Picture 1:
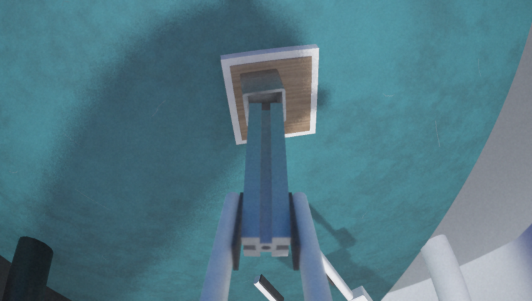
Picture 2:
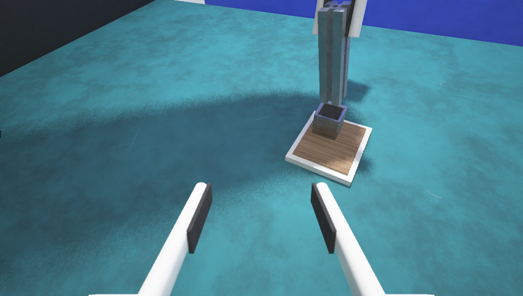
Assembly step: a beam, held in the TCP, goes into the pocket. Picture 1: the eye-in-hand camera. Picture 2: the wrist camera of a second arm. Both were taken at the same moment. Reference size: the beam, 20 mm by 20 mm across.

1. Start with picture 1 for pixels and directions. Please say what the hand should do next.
Swing the beam's rear end 8° right, pivoting on its tip. Turn it 4° counterclockwise, as seen from its rear end. Shift the beam 0.7 mm right and 3.6 mm to the far side. Then guide it straight in.
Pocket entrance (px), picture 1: (265,108)
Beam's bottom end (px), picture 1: (266,115)
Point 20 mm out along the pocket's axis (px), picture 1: (269,127)
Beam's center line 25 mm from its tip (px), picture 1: (266,144)
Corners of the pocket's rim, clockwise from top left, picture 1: (247,97), (280,93), (281,118), (251,122)
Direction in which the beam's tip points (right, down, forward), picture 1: [0.00, -0.73, 0.68]
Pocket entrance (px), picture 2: (331,110)
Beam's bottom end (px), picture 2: (333,98)
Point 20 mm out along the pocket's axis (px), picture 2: (334,94)
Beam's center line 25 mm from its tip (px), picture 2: (333,77)
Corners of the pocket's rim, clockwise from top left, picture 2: (324,101), (344,107), (337,119), (317,113)
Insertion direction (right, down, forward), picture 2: [0.06, 0.65, 0.75]
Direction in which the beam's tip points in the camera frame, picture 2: [0.19, 0.67, 0.71]
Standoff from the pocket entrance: 12.6 mm
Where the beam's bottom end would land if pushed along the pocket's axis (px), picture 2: (331,108)
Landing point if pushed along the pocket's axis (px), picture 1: (263,104)
